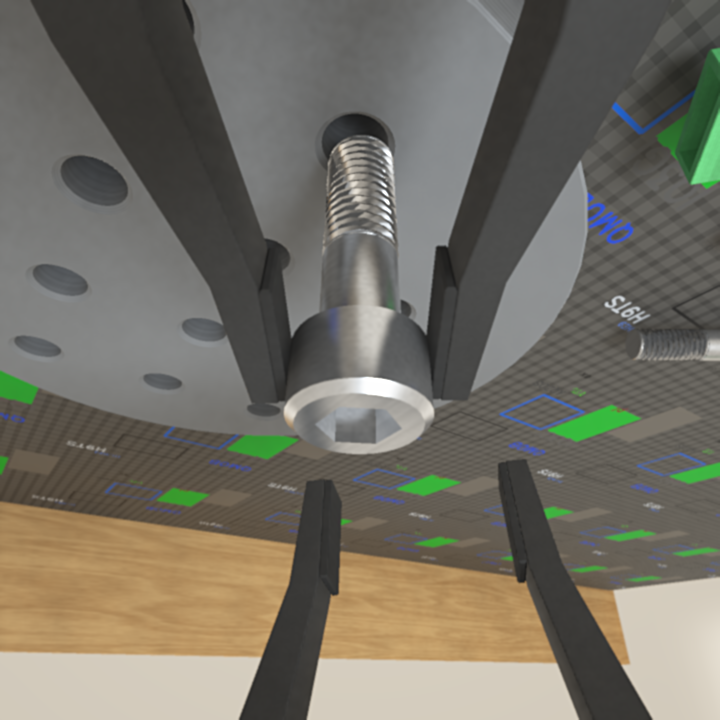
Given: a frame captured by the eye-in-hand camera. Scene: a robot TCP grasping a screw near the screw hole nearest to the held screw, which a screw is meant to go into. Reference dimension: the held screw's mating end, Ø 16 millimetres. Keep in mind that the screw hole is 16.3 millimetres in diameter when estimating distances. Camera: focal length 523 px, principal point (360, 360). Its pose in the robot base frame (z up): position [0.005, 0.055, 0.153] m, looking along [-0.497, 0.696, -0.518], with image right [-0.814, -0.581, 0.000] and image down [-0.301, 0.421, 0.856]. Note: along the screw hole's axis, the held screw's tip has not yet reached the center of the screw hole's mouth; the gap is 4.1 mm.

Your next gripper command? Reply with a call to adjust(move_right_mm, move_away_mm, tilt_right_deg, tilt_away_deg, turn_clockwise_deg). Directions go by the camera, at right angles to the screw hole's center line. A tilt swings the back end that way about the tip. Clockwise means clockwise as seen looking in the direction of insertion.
adjust(-1.5, -1.0, 0, 3, 0)

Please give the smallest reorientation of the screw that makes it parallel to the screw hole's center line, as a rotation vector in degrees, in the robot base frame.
[-2, -2, 0]

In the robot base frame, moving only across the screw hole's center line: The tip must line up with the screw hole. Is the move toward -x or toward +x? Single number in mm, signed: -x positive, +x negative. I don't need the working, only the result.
-1.8

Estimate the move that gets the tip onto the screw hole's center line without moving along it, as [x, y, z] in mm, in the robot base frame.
[1.8, 0.0, 0.0]

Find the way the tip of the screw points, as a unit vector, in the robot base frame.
[-0.04, 0.04, -1.00]
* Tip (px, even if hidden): (361, 163)
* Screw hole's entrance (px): (355, 148)
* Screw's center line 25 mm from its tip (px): (360, 234)
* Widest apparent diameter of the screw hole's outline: 67 px
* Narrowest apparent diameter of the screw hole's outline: 58 px
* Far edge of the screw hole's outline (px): (355, 175)
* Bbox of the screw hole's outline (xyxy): [321, 117, 388, 175]
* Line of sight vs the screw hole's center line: 37 deg
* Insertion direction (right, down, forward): [0.00, -0.86, 0.52]
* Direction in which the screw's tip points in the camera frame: [0.01, -0.82, 0.57]
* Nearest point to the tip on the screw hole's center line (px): (354, 159)
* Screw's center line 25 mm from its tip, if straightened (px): (361, 239)
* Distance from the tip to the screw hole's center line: 1.8 mm
